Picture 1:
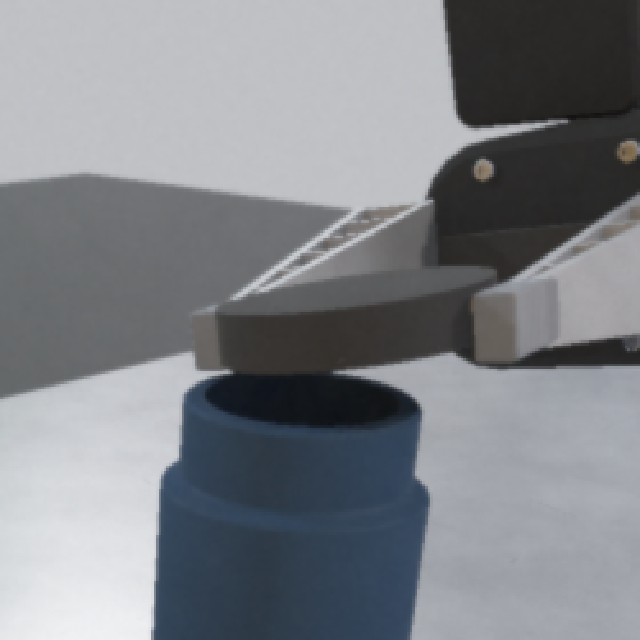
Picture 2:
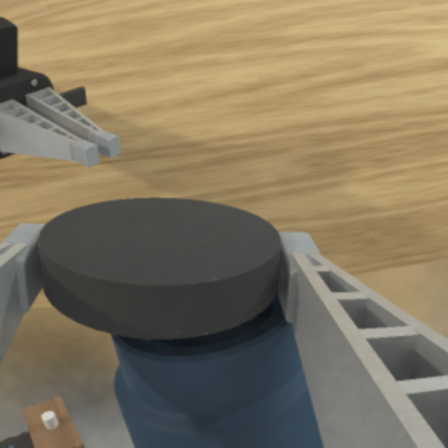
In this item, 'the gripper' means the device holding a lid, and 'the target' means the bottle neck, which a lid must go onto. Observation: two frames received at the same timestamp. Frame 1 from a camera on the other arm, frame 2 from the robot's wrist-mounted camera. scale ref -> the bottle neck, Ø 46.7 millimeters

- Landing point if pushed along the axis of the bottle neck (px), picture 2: [169, 318]
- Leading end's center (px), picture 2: [159, 277]
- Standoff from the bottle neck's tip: 10.6 mm
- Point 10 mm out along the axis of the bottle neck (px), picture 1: [306, 348]
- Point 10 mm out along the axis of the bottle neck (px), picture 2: [195, 265]
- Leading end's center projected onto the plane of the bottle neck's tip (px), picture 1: [350, 400]
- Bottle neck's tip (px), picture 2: [202, 302]

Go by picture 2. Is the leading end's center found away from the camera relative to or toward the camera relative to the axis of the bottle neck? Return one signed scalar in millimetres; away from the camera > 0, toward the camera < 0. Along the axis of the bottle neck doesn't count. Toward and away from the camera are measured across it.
-4.3
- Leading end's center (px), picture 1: [356, 347]
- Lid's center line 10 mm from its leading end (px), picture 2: [159, 236]
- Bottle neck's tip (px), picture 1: [301, 398]

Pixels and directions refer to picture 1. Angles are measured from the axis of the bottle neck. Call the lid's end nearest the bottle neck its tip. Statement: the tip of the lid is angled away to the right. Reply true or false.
true
